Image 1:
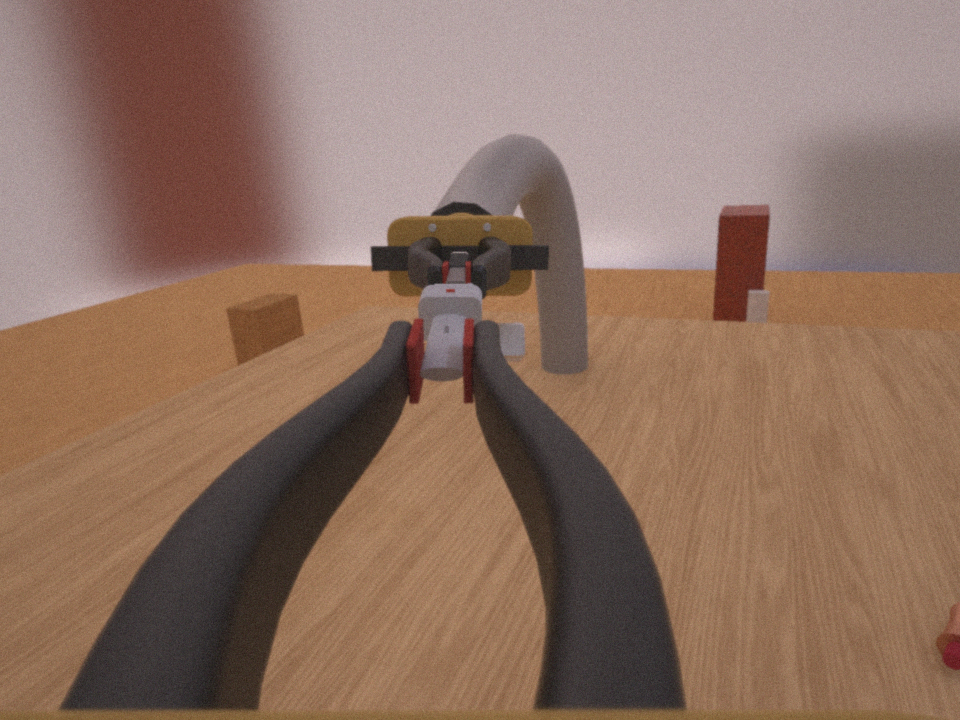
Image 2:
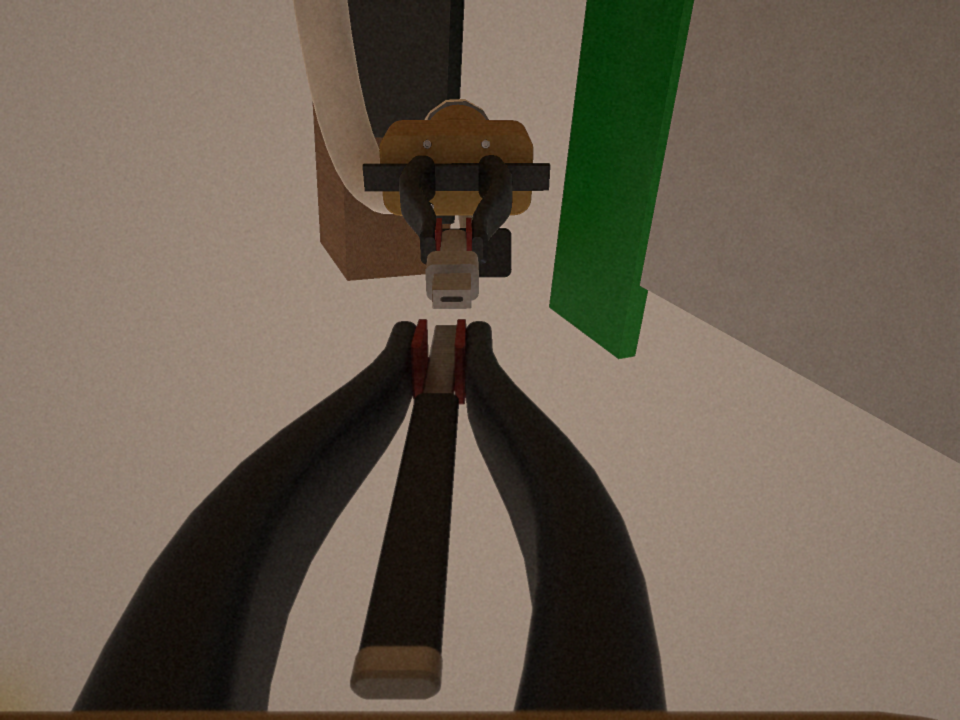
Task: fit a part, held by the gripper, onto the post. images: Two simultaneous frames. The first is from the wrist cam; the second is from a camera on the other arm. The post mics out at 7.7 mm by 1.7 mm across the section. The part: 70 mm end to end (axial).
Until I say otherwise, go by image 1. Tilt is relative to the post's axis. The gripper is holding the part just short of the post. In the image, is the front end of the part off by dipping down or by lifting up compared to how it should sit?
up
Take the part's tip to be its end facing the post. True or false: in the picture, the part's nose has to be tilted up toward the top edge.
False
